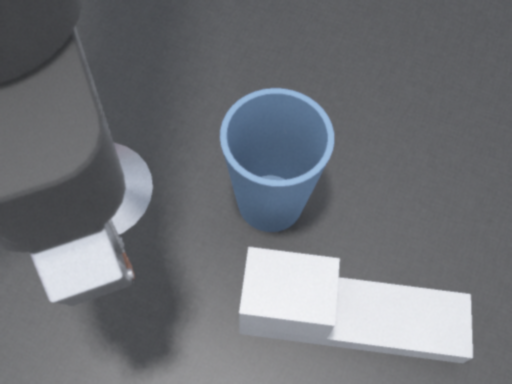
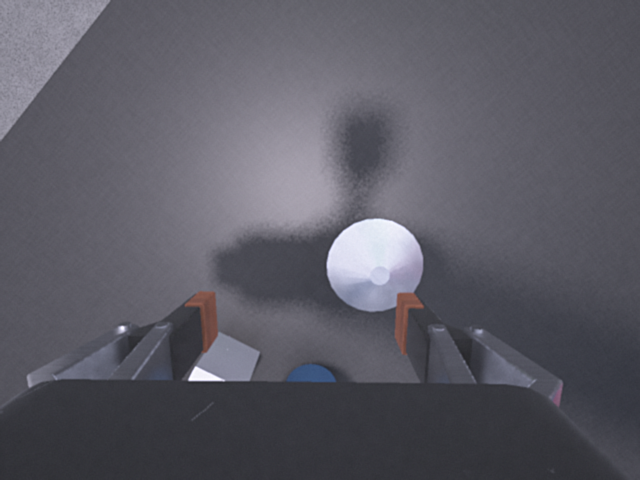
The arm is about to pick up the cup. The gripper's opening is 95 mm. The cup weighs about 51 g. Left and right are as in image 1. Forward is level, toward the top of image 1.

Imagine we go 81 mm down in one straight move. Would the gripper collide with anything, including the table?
Yes
